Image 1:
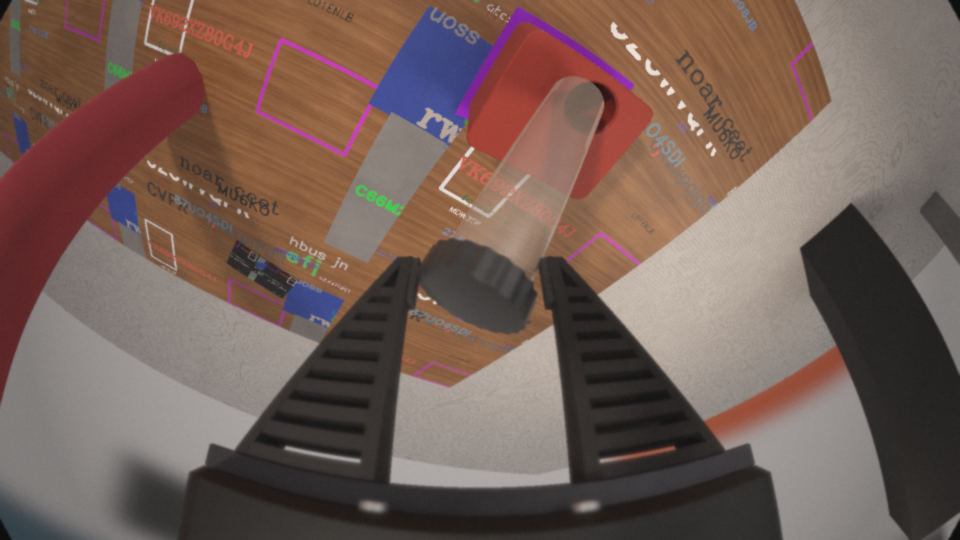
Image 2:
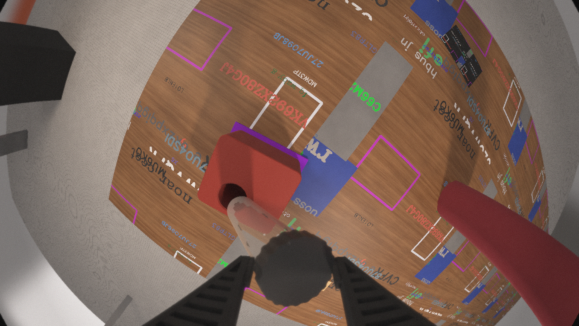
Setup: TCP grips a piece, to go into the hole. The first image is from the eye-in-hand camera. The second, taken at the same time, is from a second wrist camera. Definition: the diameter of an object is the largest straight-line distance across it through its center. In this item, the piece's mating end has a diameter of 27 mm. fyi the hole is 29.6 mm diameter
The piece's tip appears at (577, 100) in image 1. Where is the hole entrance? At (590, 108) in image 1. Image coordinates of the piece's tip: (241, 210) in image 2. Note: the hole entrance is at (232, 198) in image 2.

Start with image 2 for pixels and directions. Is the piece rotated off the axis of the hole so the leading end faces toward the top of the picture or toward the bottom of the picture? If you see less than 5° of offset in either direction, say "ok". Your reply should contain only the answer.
down

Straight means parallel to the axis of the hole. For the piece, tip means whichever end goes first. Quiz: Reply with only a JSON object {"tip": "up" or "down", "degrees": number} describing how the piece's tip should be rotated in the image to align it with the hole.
{"tip": "up", "degrees": 12}

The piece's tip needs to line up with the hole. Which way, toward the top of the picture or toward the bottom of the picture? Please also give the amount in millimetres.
7.3 mm up

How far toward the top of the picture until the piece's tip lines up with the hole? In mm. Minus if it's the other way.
7.3

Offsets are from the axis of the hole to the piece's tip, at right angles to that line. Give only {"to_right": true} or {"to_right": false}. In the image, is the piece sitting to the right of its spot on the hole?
{"to_right": true}

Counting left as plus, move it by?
11.4 mm

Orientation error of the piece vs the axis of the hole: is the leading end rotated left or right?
left

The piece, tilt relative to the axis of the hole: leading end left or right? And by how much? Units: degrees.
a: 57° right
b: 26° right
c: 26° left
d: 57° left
c
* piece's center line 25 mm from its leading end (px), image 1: (564, 124)
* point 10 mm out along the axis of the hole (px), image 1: (596, 115)
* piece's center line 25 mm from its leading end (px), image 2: (247, 217)
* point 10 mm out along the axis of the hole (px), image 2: (229, 202)
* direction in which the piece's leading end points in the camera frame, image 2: [-0.41, -0.01, 0.91]
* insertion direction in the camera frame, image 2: [0.02, -0.24, 0.97]
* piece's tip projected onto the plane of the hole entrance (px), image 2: (244, 205)
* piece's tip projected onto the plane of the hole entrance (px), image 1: (572, 93)
